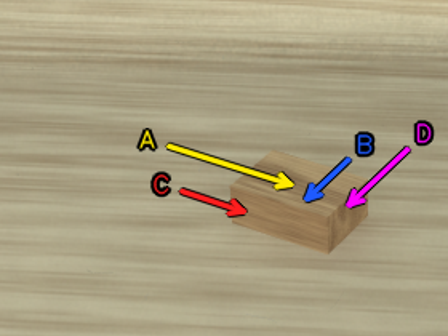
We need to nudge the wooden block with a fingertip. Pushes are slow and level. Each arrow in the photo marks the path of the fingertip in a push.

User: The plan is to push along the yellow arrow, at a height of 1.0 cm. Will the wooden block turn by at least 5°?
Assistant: Yes.
